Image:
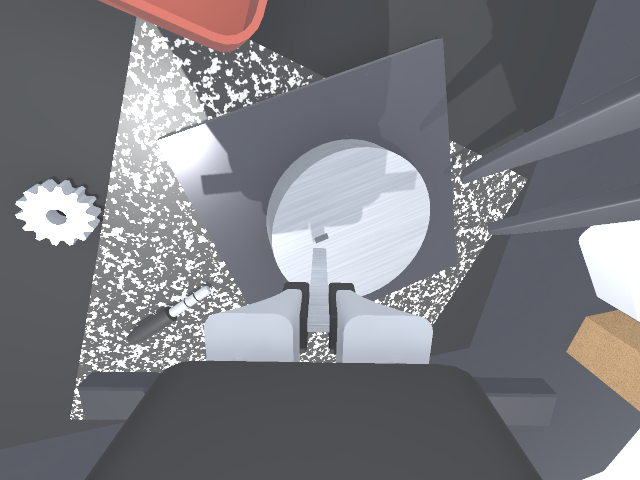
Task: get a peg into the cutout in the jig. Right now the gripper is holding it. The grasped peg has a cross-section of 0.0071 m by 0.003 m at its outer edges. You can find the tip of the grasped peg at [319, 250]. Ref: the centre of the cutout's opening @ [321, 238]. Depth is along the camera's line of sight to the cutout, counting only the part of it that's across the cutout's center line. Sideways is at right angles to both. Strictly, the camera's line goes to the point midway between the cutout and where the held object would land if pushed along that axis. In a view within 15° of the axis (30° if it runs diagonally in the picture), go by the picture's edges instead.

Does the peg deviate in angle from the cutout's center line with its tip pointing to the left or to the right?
right

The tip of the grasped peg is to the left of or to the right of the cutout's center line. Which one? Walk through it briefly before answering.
Tip at [319, 250], cutout at [321, 238]
Gap along the axis ≈ 11.5 mm
Pushed straight in, it lands at [314, 241]
Its miss has a component of 7.8 px to the left
Scale that way ≈ 1.71 px/mm
Offset = 7.8 / 1.71 = 4.6 mm
Final answer: left

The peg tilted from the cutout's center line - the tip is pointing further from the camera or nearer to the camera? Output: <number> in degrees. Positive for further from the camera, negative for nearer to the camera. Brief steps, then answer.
Tip at [319, 250]
50 mm back along its center line: [319, 290]
If it were straight, that would be at [352, 308]
The difference has a component of 27.8 px nearer to the camera
At about 1.81 px/mm, that's 27.8 / 1.81 = 15.4 mm
Its rear end leans asin(15.4 / 50) = 18° that way, so its tip points further from the camera
Final answer: 18

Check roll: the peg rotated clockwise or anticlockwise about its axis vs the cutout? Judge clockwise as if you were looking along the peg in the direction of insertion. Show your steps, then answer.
Across its tip, its midline runs from [313, 250] to [326, 250]
Matched to the cutout, that would run from [313, 252] to [325, 248]
So it's rolled about 19° clockwise
Final answer: clockwise

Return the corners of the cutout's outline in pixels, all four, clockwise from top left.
[314, 238], [327, 232], [328, 238], [316, 243]

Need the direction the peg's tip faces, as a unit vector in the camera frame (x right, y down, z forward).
[0.00, -0.29, 0.96]

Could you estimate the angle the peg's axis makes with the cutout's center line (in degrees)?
20°
